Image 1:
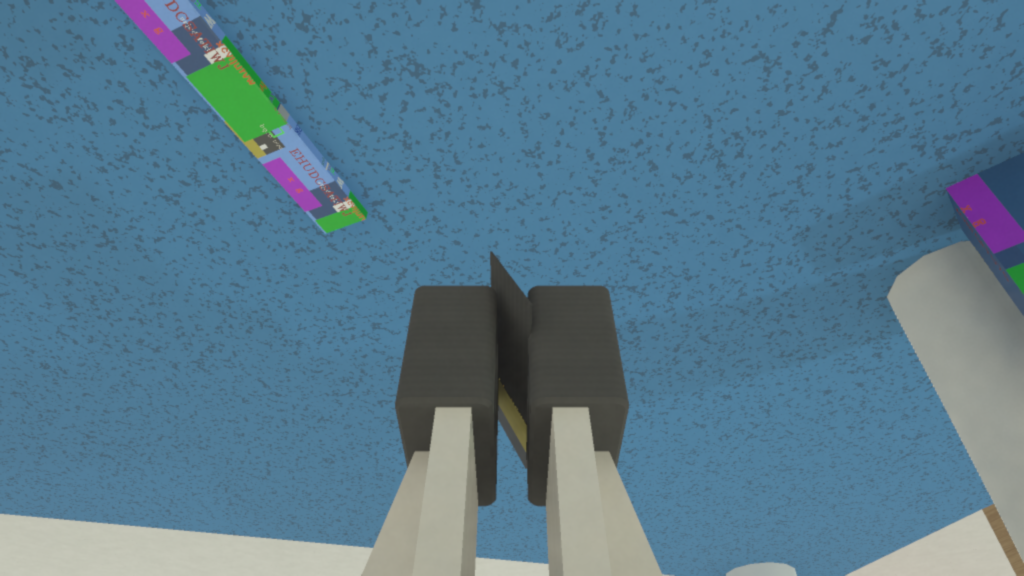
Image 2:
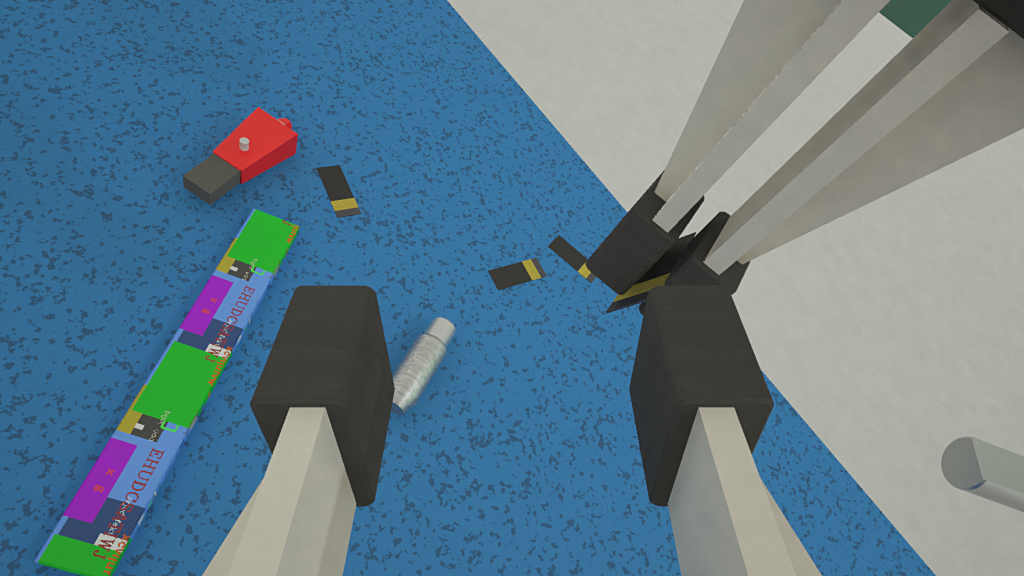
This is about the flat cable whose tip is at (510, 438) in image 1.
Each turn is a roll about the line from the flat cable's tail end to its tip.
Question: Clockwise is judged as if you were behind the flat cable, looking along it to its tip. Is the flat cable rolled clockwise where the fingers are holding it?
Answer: no
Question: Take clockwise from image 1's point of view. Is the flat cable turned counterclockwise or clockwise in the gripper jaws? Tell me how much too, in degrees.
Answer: counterclockwise, 24 degrees
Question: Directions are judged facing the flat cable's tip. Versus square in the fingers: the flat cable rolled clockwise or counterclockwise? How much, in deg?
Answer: clockwise, 24 degrees
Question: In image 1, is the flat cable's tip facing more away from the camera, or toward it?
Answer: away
